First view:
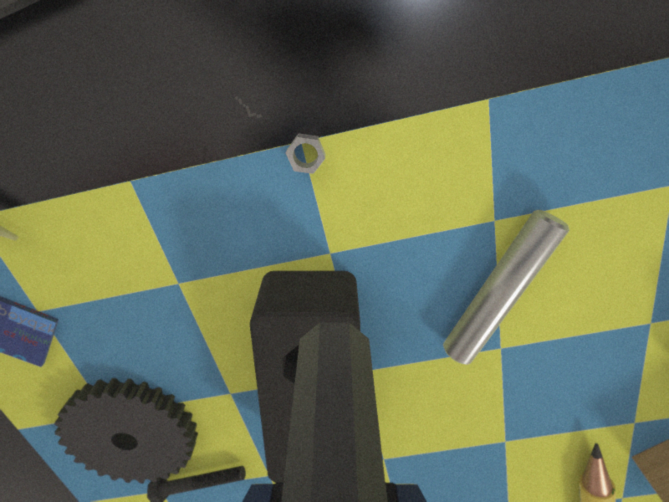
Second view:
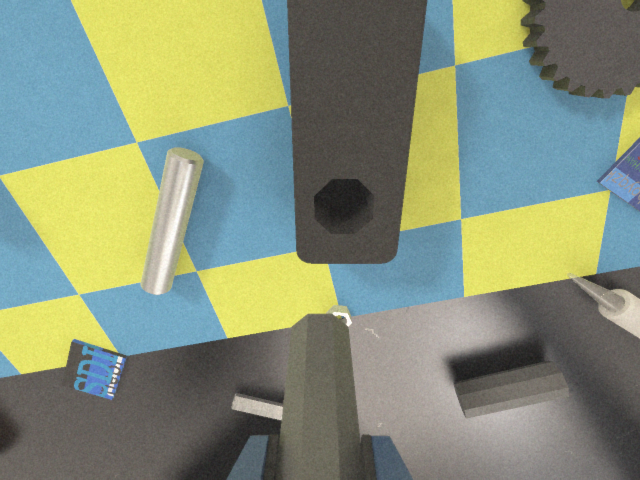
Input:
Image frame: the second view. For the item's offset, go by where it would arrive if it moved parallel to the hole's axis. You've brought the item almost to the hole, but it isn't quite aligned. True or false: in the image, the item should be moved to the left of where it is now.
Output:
False

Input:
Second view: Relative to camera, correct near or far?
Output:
Near

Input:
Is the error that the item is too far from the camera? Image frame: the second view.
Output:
Yes
